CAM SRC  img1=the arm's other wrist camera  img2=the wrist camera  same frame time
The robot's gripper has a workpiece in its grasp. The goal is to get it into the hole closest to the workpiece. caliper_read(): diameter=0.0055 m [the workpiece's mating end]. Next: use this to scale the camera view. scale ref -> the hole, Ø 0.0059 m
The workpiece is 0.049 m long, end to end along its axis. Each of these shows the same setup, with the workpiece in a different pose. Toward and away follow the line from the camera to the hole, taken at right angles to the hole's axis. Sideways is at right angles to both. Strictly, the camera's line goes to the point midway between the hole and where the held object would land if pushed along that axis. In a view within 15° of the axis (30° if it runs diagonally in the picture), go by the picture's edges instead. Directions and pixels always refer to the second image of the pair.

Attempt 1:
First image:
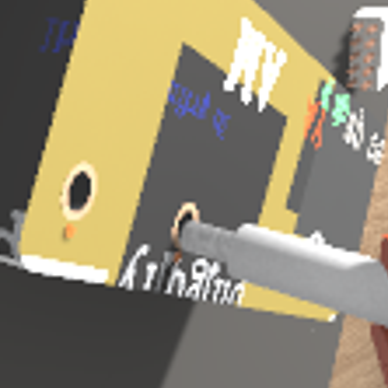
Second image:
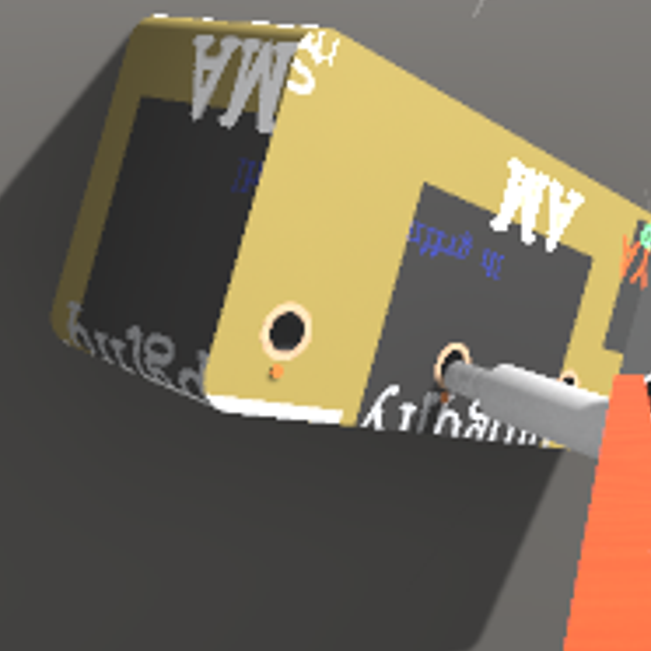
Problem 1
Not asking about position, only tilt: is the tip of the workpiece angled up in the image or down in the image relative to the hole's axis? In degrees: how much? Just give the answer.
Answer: Up, 1.2°
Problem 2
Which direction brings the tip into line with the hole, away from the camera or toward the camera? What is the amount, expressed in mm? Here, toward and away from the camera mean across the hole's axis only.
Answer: Toward, 0.4 mm
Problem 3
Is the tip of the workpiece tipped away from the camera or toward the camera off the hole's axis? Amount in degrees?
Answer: Away, 0.7°
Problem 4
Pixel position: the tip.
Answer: (452, 374)
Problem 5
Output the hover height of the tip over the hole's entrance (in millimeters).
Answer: 0.2 mm

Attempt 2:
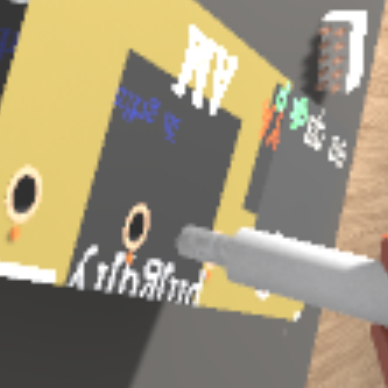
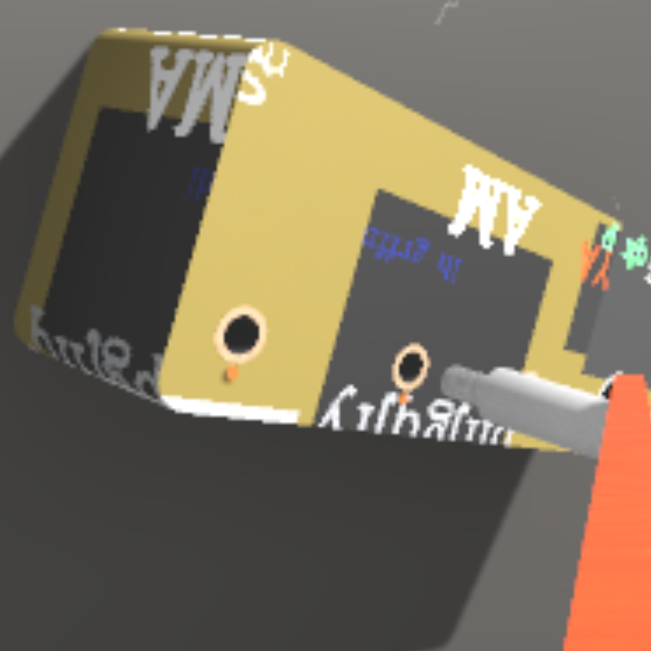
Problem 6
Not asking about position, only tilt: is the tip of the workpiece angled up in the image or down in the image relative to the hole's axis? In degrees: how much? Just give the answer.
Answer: 0.0°
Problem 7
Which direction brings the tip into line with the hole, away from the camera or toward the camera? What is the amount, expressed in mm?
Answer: 0.0 mm
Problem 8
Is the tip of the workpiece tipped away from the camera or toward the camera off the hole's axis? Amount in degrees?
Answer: 0.0°
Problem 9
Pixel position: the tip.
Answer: (448, 379)
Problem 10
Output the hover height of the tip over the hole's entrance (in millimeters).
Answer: 9.3 mm

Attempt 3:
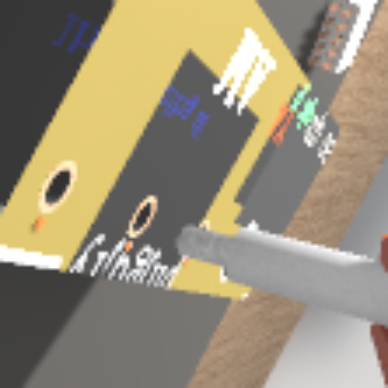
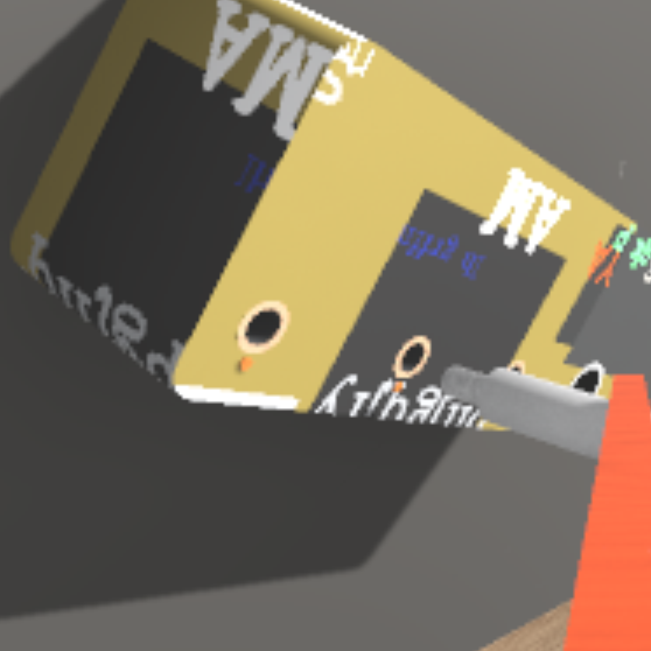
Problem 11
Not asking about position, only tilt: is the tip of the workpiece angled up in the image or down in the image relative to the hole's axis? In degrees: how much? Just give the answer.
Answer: Down, 12.2°
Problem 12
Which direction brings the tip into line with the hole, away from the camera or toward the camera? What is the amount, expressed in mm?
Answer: Toward, 1.2 mm
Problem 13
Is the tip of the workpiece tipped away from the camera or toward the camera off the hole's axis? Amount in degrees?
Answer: Away, 11.0°
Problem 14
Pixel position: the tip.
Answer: (448, 379)
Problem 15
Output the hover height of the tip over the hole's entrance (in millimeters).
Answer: 8.0 mm

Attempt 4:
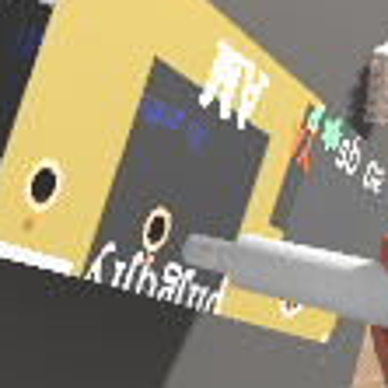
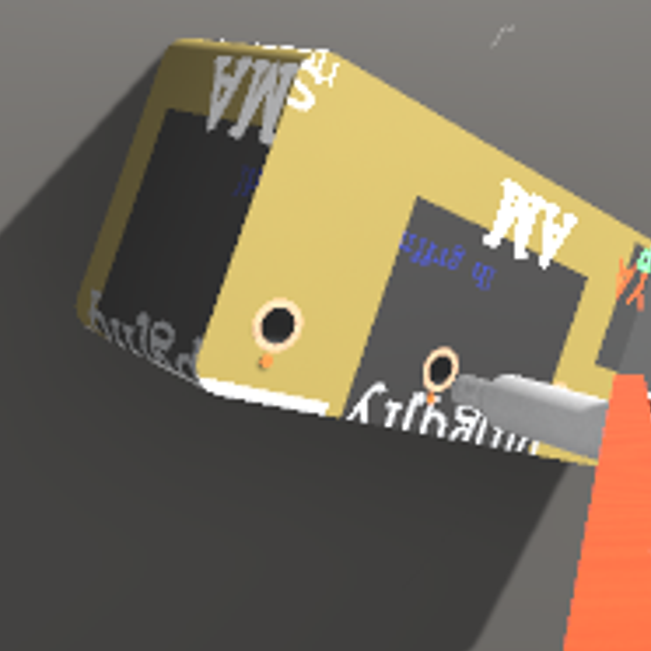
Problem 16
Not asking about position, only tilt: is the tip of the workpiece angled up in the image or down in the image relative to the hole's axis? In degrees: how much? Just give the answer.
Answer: Down, 3.7°
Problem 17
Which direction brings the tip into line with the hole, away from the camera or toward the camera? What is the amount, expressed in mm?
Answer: Away, 3.3 mm
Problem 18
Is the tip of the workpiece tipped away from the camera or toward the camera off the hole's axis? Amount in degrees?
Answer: Away, 1.5°
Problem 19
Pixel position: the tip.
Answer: (459, 388)
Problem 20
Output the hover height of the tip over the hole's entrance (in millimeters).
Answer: 9.6 mm
